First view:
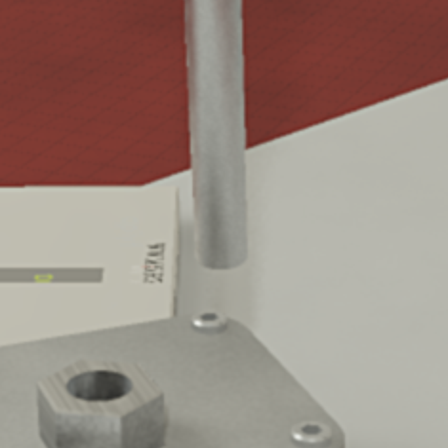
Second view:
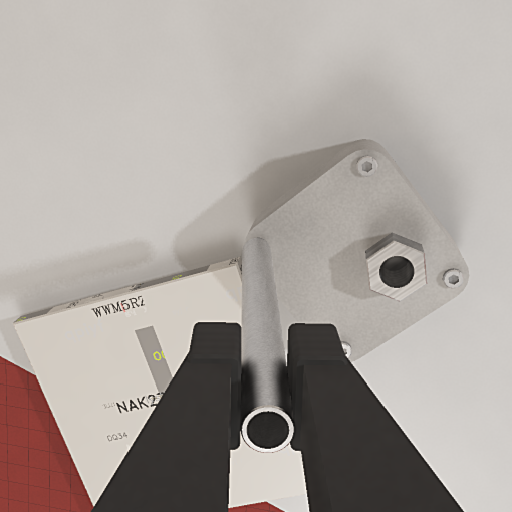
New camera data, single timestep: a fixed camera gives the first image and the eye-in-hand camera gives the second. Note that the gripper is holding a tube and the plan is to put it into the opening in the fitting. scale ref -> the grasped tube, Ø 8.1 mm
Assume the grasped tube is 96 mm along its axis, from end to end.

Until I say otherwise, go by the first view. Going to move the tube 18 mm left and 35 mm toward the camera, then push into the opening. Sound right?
Not yet. Swing the tube's tail end 8.0° away from the camera, pivoting on its tip. Then make that move, and guide it straight in.
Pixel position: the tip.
[221, 256]
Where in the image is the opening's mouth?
[99, 385]
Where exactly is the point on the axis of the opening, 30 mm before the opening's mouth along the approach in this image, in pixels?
[92, 188]
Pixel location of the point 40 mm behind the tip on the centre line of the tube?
[213, 23]
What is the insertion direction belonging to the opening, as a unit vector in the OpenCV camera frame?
[0.05, 0.92, 0.39]
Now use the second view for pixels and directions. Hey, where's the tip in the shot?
[256, 252]
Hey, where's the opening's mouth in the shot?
[396, 272]
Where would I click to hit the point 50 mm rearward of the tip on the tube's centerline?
[260, 316]
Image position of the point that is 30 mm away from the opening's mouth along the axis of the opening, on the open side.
[404, 311]
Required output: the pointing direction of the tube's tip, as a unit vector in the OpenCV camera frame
[0.01, -0.32, 0.95]
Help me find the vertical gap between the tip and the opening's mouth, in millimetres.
4 mm
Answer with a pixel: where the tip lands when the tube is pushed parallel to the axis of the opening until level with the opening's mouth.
[258, 247]
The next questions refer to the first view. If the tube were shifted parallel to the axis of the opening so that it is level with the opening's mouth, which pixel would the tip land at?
[221, 281]
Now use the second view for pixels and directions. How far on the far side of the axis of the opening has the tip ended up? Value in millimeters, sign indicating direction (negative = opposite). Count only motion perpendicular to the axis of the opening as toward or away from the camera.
-3
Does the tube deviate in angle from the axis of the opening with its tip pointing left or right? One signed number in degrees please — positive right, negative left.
-8.0
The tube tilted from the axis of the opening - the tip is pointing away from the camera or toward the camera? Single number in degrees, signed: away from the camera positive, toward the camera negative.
+1.4
